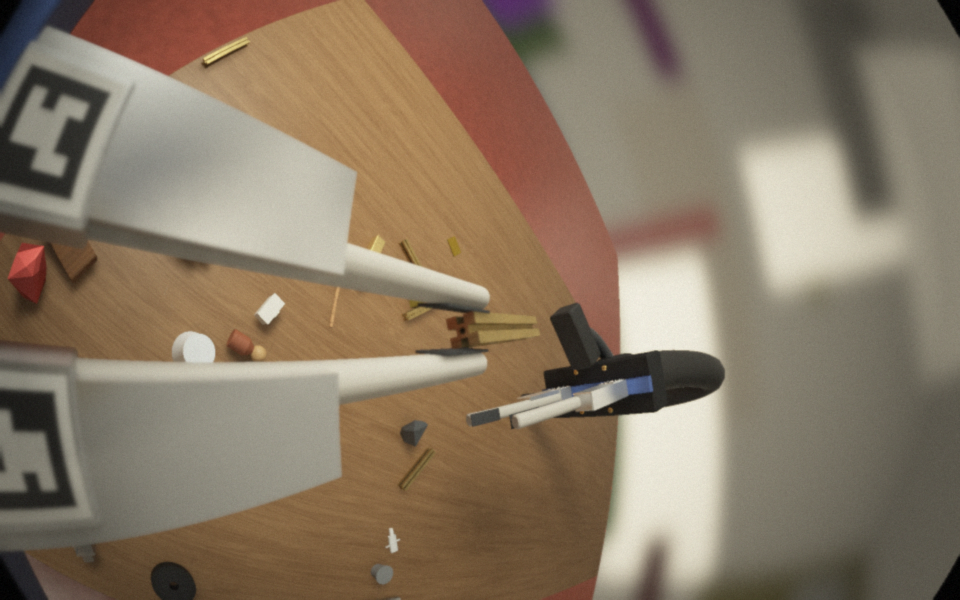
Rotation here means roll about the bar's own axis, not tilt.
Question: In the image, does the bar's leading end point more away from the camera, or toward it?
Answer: Away
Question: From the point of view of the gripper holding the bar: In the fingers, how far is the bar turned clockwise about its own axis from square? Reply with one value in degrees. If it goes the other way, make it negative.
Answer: -16
